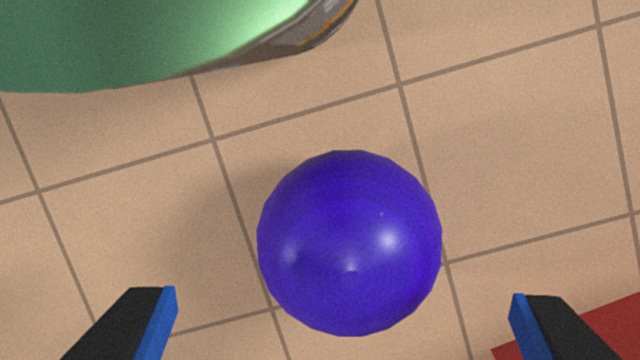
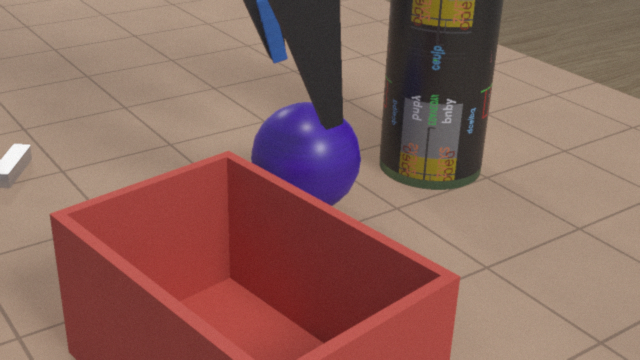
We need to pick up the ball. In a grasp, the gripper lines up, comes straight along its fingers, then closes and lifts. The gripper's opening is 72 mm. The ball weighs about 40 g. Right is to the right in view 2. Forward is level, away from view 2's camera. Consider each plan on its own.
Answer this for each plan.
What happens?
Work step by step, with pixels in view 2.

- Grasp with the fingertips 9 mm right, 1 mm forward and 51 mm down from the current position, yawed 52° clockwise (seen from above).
Open fingertips: [273, 219] and [359, 161]
Their height above the table: 8 mm
Way in: clear.
The fingers overlap it by 43 mm from their tips.
Width at the pads: 50 mm
Once gripped, the pads press on it head-on.
Weight: about 40 g
Center of mass: [306, 157]
The pads can hold that.
Answer: It's held firmly, and lifts cleanly.

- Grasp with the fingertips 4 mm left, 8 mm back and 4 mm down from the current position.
Open fingertips: [271, 74] and [316, 136]
Their height above the table: 55 mm
Way in: clear.
Between the pads: nothing. They close 5 mm short of it.
Answer: The fingers miss it, and close on air.

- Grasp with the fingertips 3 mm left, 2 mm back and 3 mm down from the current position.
Open fingertips: [275, 67] and [321, 127]
Their height above the table: 56 mm
Way in: clear.
Between the pads: nothing. They close 6 mm short of it.
Answer: The fingers miss it, and close on air.

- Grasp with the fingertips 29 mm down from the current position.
Open fingertips: [279, 116] and [324, 182]
Their height above the table: 29 mm
Way in: clear.
The fingers overlap it by 21 mm from their tips.
Width at the pads: 48 mm
Once gripped, the pads press on it about 10° from head-on.
Weight: about 40 g
Center of mass: [306, 157]
The pads can hold that.
Answer: It's held firmly, and lifts cleanly.

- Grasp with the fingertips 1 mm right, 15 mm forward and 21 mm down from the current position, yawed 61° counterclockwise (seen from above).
Open fingertips: [231, 112] and [380, 127]
Their height above the table: 37 mm
Way in: clear.
The fingers overlap it by 13 mm from their tips.
They meet a corner or a slope.
That's too steep for friction to hold.
Answer: It slips out of the fingers as they lift.
